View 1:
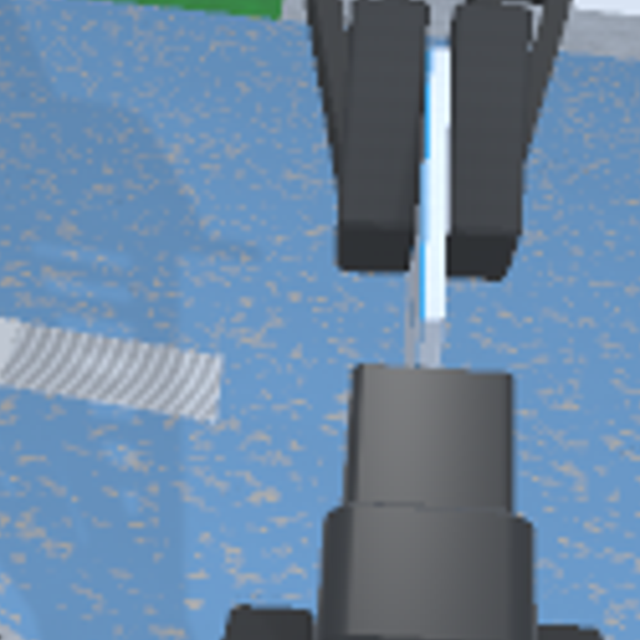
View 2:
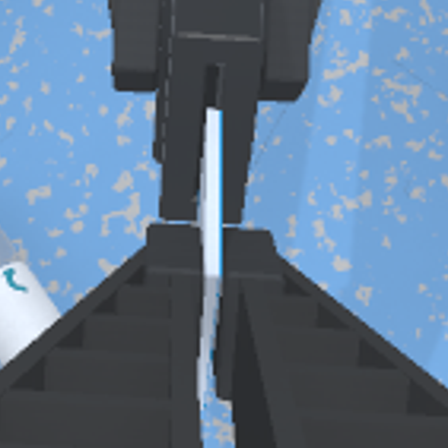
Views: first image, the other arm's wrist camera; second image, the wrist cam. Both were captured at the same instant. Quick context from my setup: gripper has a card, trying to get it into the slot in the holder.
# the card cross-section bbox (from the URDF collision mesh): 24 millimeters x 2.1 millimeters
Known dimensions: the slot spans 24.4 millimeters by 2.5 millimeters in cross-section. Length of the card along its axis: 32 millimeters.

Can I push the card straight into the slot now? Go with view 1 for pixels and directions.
Yes. It's lined up and straight, so guide it straight in.
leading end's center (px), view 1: (420, 412)
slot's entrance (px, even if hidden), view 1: (418, 500)
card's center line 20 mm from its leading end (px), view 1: (425, 240)
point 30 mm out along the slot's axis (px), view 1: (426, 234)
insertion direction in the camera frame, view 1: [-0.06, 0.82, -0.58]
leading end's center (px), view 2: (208, 177)
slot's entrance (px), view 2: (208, 135)
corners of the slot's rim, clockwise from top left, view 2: (206, 66), (224, 67), (210, 199), (194, 198)
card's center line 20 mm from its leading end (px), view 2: (206, 277)
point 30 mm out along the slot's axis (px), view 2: (206, 280)
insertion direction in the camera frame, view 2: [0.03, -0.62, 0.78]
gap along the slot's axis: 9.4 mm
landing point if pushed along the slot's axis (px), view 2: (208, 135)
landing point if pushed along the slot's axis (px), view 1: (418, 500)
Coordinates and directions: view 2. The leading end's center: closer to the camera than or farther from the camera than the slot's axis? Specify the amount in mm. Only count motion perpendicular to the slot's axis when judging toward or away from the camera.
0.0 mm
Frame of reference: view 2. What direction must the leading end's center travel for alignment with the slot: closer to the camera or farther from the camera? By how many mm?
0.0 mm
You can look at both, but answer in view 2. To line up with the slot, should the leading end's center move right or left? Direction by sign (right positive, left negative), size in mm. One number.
0.0
